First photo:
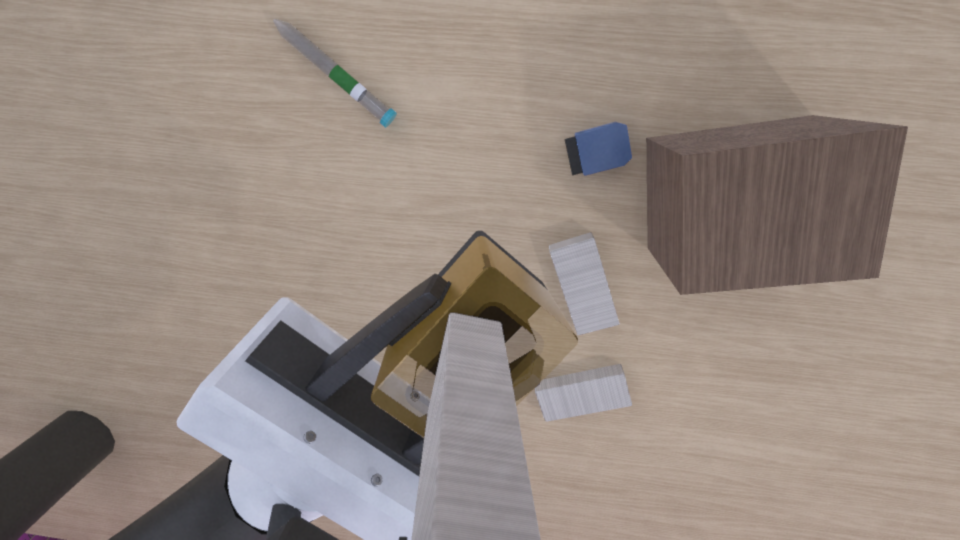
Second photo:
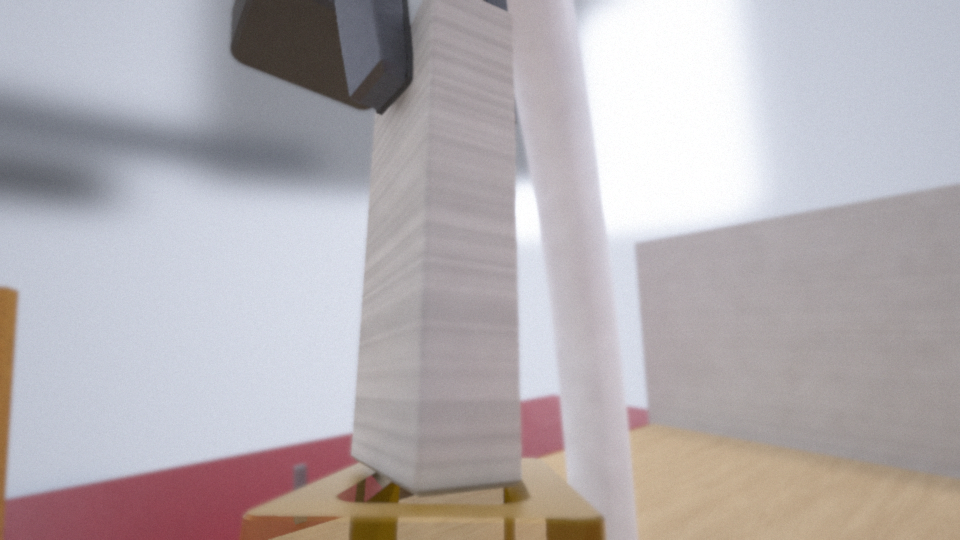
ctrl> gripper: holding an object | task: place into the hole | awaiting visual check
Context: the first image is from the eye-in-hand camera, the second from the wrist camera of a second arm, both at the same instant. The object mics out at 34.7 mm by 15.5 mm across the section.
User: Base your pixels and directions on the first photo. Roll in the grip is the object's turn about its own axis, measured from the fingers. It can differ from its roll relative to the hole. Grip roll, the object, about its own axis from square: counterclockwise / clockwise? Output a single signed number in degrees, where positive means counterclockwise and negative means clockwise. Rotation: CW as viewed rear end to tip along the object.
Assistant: -14.0
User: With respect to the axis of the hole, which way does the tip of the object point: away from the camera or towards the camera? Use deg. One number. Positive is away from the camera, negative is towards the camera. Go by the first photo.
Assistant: -1.4
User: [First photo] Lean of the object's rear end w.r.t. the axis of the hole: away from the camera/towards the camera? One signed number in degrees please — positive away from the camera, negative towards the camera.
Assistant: 1.4
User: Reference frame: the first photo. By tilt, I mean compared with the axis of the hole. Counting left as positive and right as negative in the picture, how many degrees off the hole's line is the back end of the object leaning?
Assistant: 1.6°
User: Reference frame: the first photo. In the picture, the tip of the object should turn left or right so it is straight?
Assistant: left
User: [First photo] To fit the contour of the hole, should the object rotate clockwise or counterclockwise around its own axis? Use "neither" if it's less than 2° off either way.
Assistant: Clockwise
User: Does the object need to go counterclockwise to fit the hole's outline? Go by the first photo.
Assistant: No
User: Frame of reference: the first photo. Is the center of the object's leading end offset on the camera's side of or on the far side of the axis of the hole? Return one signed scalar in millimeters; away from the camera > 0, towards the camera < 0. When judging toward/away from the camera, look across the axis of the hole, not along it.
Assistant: -1.6
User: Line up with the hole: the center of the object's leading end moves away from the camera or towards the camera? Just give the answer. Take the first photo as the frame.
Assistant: Away
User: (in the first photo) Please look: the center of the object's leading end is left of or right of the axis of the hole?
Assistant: Left
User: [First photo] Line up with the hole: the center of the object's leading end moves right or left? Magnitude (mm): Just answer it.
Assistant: 3.2 mm right
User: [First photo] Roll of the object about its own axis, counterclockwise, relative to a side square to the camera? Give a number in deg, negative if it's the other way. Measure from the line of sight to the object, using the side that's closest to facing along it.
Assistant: -11.8
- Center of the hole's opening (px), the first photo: [474, 370]
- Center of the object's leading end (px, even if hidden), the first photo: [463, 367]
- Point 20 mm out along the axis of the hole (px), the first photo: [477, 407]
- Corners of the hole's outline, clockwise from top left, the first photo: [492, 304], [541, 344], [457, 431], [407, 395]
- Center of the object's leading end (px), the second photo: [423, 471]
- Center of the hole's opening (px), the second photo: [445, 476]
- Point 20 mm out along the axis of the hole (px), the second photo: [448, 350]
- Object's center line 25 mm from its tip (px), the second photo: [428, 315]
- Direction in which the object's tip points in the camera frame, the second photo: [0.00, 0.97, -0.26]
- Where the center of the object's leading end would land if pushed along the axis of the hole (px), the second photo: [423, 477]
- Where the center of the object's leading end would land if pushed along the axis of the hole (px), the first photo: [463, 366]
